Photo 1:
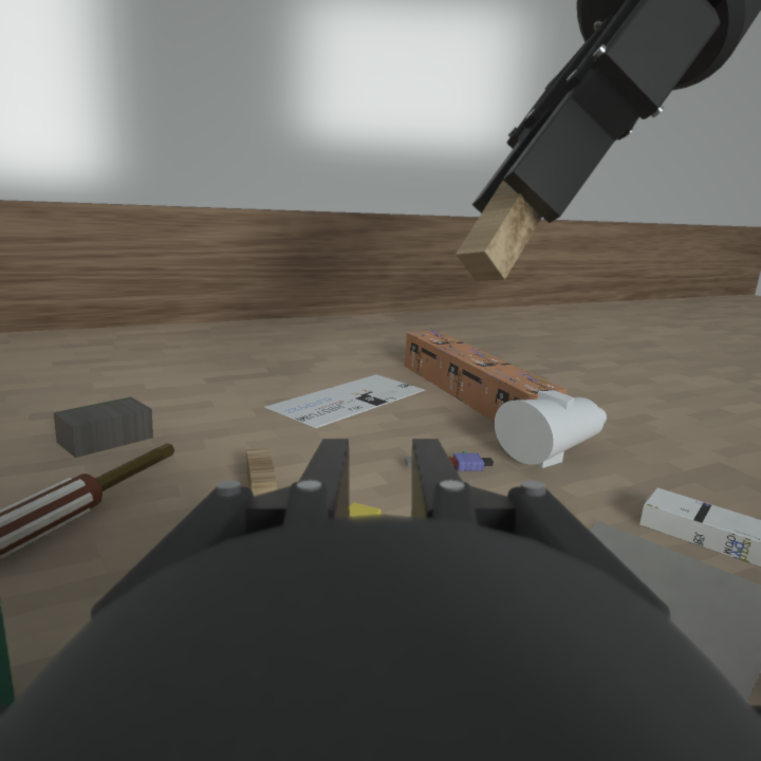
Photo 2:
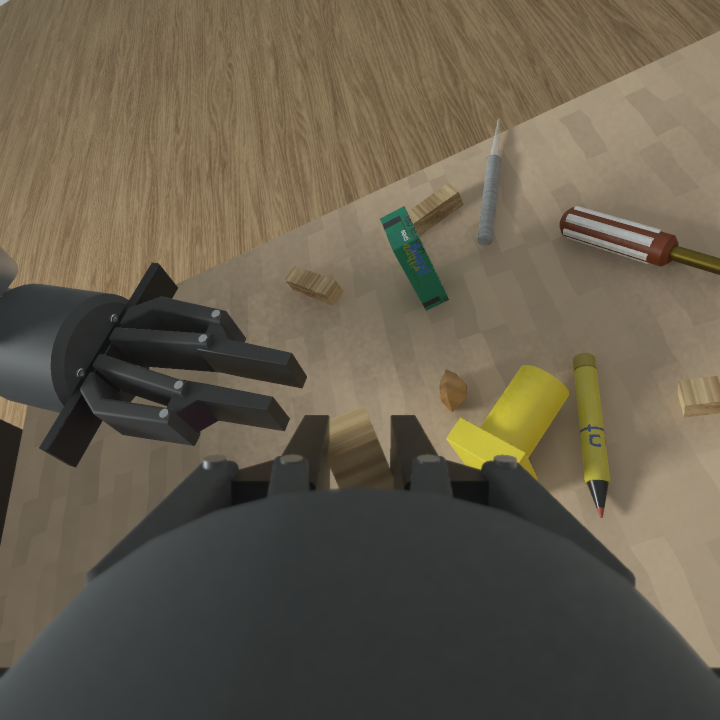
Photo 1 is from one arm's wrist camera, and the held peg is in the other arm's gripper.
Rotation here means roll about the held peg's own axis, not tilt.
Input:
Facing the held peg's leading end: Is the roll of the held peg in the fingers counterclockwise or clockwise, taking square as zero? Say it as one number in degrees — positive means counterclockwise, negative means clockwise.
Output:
-22.4
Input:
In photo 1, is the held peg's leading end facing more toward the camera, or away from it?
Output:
Toward
